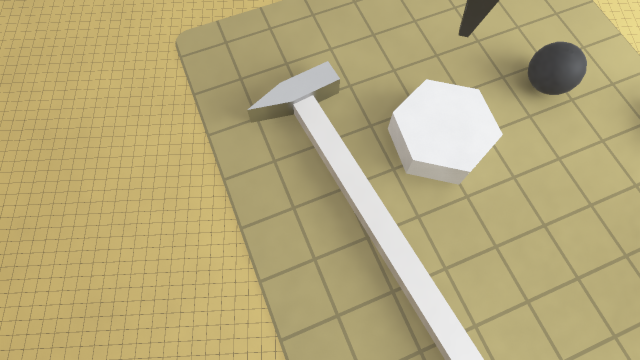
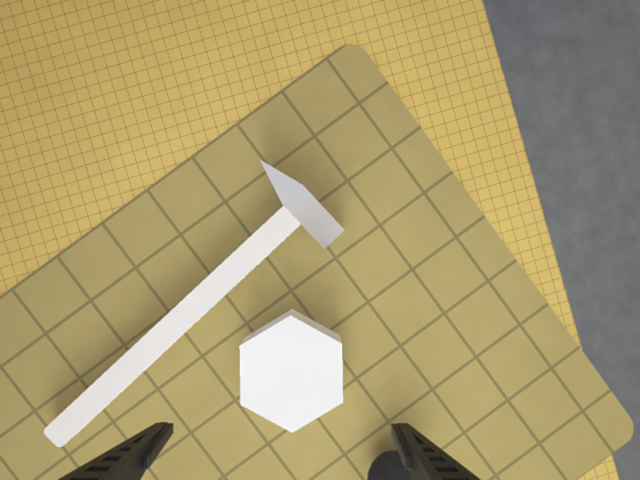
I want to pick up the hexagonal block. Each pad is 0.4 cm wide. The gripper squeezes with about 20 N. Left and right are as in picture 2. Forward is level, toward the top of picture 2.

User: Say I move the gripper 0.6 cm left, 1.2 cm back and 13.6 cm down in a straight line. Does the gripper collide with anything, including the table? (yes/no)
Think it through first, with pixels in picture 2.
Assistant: Path of the gripper's tip: (282, 428) to (288, 354)
Height above the table: 16.2 cm to 2.6 cm
Nothing is in the way.
Answer: no
